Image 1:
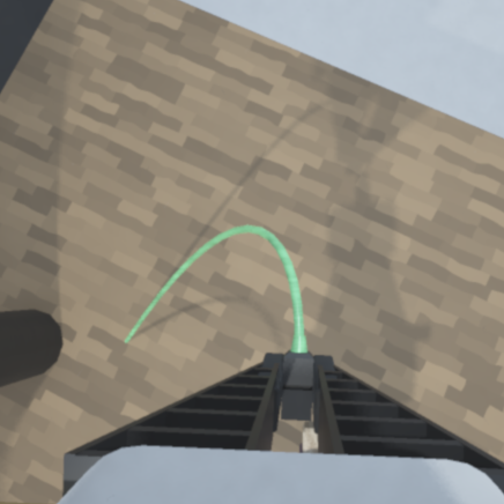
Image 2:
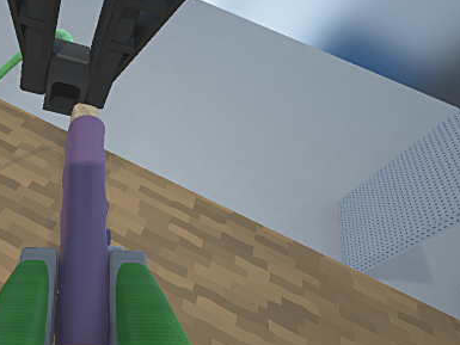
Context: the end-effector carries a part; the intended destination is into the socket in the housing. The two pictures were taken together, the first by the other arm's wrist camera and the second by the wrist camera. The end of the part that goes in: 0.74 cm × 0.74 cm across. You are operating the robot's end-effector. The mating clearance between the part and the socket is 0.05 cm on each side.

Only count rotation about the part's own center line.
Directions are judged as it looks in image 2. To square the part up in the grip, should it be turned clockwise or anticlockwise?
Anticlockwise
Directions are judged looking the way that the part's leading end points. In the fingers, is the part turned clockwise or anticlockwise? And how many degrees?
14 degrees clockwise
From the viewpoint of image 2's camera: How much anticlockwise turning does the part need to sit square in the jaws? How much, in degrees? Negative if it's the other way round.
14
